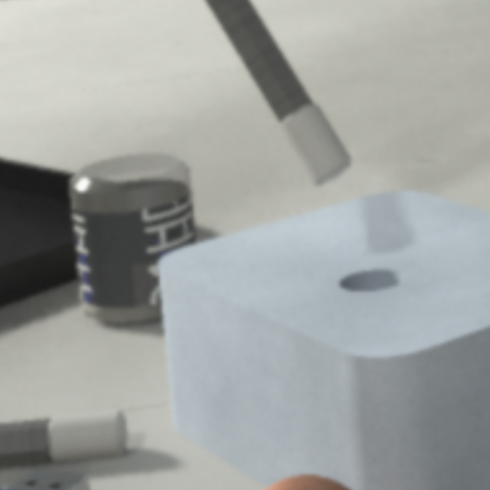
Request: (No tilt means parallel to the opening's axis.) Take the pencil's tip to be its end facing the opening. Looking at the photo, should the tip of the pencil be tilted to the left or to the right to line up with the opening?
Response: To the left.
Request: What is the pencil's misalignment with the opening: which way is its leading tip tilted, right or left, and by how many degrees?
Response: Right, 27 degrees
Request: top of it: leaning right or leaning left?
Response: left
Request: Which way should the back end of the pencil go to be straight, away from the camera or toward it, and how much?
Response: Toward the camera, 22 degrees.
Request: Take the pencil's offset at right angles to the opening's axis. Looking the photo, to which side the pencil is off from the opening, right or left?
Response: Left
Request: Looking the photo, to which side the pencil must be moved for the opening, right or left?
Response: Right
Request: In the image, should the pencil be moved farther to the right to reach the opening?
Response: Yes
